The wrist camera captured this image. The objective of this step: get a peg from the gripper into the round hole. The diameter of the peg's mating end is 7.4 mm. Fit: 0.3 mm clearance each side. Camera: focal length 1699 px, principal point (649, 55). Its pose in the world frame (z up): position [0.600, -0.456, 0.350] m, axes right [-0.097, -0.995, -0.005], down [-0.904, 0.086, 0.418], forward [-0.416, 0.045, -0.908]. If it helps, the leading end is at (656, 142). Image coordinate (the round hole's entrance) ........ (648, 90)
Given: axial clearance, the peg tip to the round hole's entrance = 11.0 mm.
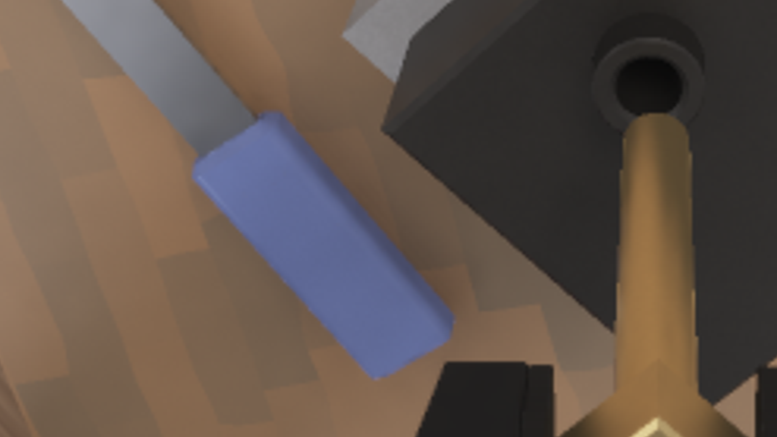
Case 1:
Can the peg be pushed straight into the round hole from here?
Not yet. Shift the peg 0.9 mm to the left and 1.1 mm toward the viewer. Then push it straight in.
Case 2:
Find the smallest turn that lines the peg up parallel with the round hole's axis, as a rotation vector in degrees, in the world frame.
[0, 0, 0]
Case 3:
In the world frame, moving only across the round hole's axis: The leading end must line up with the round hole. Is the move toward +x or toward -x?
+x
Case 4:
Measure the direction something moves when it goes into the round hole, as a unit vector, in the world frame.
[0.00, 0.00, -1.00]
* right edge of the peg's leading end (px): (689, 142)
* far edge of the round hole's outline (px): (648, 121)
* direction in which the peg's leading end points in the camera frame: [0.01, -0.42, 0.91]
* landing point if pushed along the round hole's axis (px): (656, 99)
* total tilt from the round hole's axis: 0 degrees
